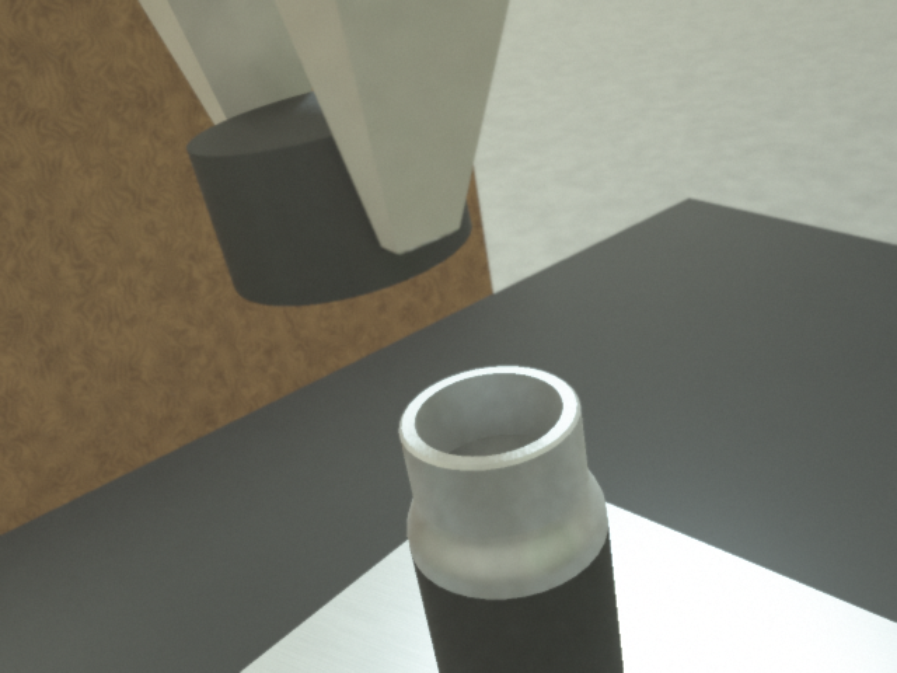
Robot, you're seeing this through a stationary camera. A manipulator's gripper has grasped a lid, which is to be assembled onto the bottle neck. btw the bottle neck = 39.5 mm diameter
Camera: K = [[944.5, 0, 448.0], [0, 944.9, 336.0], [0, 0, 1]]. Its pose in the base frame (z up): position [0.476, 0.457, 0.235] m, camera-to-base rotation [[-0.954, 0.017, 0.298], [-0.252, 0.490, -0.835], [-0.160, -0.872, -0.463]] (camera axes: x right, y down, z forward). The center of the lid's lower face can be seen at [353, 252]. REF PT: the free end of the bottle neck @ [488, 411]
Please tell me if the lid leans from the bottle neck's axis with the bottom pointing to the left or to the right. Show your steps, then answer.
Bottom at [353, 252]
20 mm back along its center line: [323, 147]
If it were straight, that would be at [329, 147]
The difference has a component of 6.0 px to the left
At about 5.75 px/mm, that's 6.0 / 5.75 = 1.0 mm
Its upper end leans asin(1.0 / 20) = 3° that way, so its bottom points to the right
Final answer: Right
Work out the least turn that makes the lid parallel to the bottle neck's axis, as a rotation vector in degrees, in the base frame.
[-1, -4, 0]
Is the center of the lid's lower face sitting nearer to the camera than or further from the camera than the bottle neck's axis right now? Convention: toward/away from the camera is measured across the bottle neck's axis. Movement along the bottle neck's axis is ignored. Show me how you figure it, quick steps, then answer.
Bottom at [353, 252], bottle neck at [488, 411]
Gap along the axis ≈ 45.7 mm
Pushed straight on, it lands at [399, 455]
Its miss has a component of 25.1 px nearer to the camera
Scale that way ≈ 2.62 px/mm
Offset = 25.1 / 2.62 = 9.6 mm
Final answer: Nearer
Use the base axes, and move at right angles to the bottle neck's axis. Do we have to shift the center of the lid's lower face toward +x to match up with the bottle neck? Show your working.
Move to the right ≈ 20.2 mm, along [-0.93, -0.36, 0.00]
Move further from the camera ≈ 9.6 mm, along [0.36, -0.93, 0.00]
x: 20.2 × -0.93 + 9.6 × 0.36 = -15.3 mm
Final answer: No
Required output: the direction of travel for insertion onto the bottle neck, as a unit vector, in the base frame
[0.00, 0.00, -1.00]
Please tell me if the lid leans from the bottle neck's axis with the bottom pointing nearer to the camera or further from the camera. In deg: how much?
3° nearer
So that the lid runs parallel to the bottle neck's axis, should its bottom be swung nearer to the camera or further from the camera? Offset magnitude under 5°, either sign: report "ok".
ok
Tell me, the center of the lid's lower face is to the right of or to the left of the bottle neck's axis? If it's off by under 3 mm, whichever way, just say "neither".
Left
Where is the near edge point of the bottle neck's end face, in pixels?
[502, 461]
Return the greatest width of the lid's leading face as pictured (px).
244
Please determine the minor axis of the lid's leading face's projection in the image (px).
79
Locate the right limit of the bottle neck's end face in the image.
[574, 394]
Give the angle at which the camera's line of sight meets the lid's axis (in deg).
71
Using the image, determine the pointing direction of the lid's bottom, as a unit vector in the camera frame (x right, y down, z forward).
[0.22, 0.88, 0.42]
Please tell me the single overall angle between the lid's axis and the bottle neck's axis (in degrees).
4
